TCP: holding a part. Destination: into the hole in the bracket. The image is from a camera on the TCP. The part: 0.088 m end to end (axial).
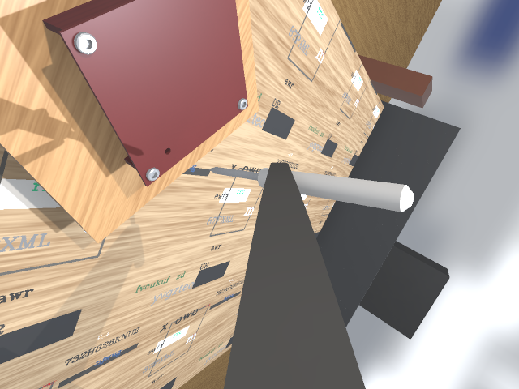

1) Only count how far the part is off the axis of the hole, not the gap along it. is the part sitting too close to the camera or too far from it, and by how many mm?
too close to the camera, 4.3 mm
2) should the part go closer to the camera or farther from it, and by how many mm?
farther from the camera, 4.3 mm
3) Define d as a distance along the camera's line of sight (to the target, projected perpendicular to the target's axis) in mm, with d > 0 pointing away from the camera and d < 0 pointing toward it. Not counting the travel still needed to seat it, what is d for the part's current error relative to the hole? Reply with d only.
-4.3
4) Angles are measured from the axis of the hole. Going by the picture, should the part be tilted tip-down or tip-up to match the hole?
tip-up
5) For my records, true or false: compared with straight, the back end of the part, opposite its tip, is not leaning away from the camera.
True
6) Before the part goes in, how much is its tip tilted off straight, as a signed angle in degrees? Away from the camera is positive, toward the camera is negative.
+16°
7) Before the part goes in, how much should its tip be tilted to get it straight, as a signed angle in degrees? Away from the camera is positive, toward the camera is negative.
-16°
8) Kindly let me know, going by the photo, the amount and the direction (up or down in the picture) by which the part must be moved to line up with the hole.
Down, 3.0 mm
